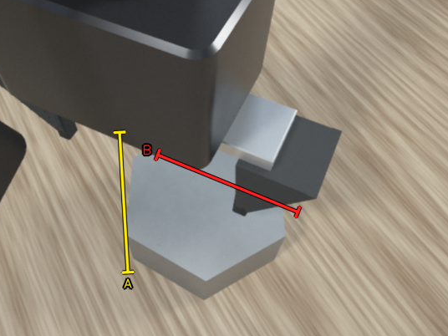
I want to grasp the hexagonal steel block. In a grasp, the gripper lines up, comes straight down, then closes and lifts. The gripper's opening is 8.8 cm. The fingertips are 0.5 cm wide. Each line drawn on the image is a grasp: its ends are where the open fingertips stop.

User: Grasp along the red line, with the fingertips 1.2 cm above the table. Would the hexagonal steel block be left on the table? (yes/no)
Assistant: yes
